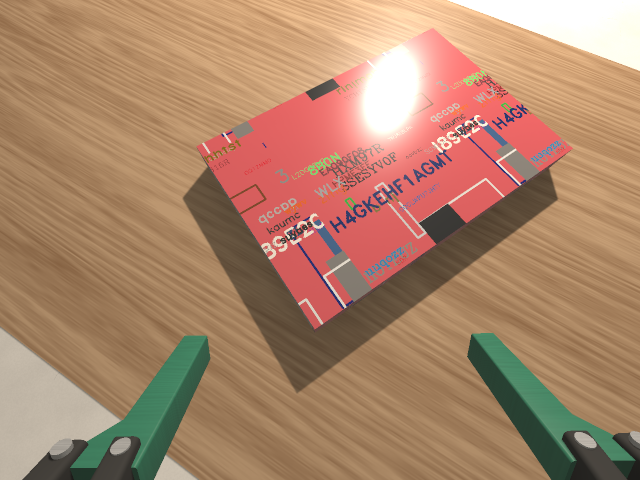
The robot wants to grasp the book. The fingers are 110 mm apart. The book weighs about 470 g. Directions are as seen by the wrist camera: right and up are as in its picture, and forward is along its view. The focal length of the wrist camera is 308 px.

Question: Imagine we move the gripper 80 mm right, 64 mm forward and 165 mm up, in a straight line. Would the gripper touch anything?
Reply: No.

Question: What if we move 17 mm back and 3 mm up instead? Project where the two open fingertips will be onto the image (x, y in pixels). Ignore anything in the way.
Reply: (192, 355) and (491, 352)
